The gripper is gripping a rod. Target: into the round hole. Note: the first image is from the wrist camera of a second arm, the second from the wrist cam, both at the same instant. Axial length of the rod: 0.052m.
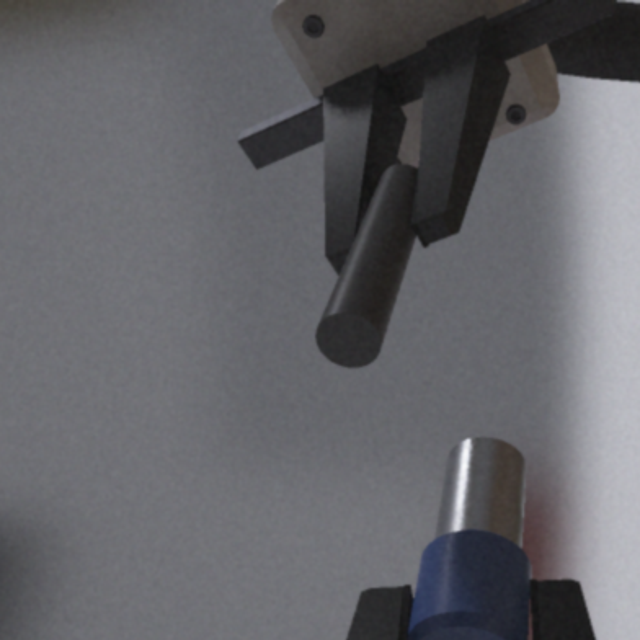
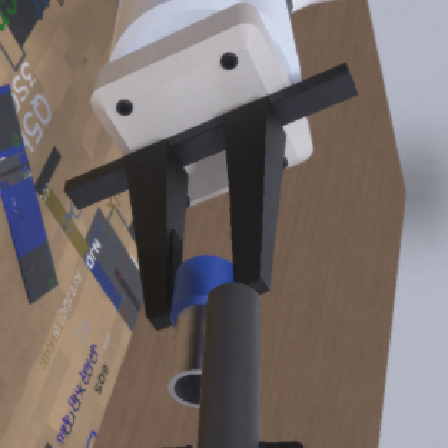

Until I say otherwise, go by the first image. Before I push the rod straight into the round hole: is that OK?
No. Tilt the rod's rear end 2 deg toward the viewer, pivoting on its leading end. Shift the rod 24 mm to the right and 17 mm away from the viewer. Then guide it straight in.
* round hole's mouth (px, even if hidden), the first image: (486, 466)
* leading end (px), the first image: (348, 340)
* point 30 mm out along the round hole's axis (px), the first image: (498, 351)
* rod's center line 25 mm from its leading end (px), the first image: (379, 257)
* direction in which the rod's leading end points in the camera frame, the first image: [-0.10, 0.60, -0.79]
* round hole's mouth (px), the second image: (198, 389)
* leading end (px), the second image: (233, 301)
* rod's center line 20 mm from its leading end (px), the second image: (230, 391)
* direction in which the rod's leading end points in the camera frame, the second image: [0.04, -0.71, 0.70]
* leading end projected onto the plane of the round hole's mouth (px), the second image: (233, 292)
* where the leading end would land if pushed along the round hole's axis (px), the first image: (345, 350)
